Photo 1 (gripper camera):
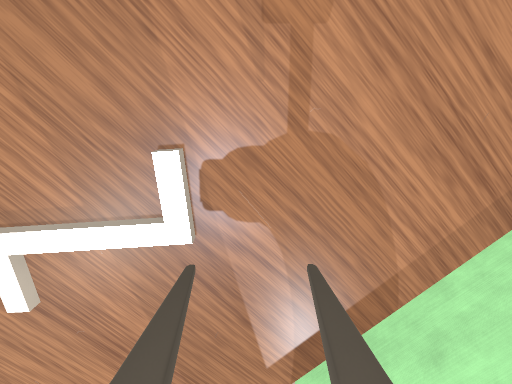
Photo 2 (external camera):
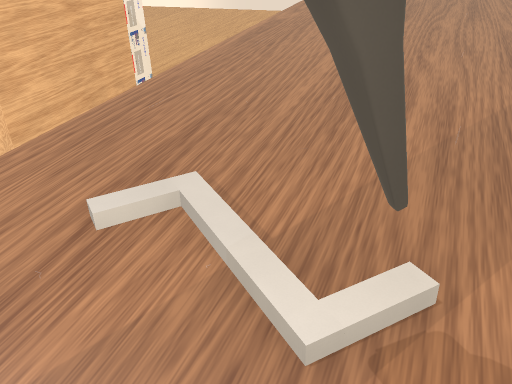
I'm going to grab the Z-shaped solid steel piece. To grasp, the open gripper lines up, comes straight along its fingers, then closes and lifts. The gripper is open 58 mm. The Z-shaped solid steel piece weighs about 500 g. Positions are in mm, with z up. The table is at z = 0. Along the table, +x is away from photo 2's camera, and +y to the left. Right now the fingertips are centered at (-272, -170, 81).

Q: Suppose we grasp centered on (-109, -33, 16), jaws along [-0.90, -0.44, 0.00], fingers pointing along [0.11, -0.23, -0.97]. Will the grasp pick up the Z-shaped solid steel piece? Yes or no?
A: No
